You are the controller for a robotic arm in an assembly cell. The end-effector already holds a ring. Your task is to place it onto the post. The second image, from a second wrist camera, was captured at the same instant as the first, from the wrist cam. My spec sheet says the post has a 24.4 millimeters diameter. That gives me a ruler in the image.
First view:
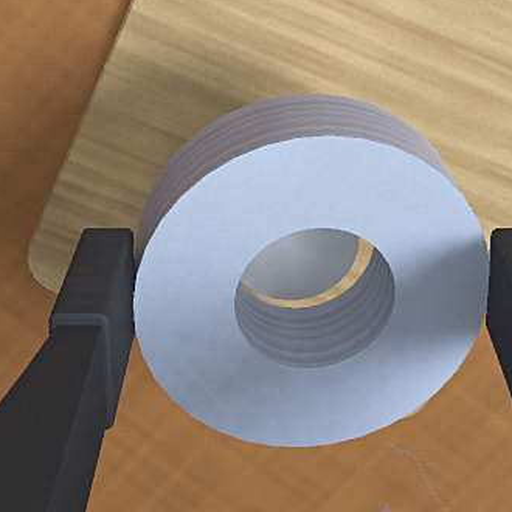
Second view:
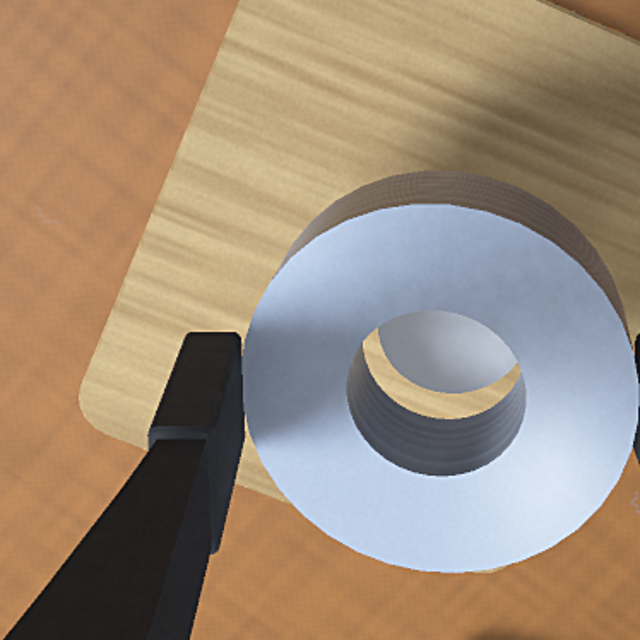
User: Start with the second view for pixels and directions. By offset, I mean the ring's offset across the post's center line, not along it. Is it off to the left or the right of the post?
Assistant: left
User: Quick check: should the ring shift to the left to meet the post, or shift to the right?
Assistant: It should shift to the right.
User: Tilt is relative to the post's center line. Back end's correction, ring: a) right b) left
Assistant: a
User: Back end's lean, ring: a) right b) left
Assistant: b
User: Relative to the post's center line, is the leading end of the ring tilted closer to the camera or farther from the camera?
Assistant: farther
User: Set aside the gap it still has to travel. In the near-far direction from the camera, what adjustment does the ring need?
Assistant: Move it nearer the camera.
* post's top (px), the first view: (290,239)
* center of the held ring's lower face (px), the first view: (301,244)
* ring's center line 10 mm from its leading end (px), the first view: (310,278)
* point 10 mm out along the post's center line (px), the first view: (291,270)
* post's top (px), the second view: (454,325)
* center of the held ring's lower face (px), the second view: (443,343)
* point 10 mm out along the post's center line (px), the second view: (457,358)
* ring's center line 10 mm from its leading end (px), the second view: (438,375)
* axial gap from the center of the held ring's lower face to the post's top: 4 mm
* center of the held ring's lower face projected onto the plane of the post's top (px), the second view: (442,331)
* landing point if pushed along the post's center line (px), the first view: (300,233)
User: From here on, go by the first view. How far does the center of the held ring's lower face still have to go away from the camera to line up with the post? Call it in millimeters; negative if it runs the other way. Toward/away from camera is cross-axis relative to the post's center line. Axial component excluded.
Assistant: 1
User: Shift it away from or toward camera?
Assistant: Away
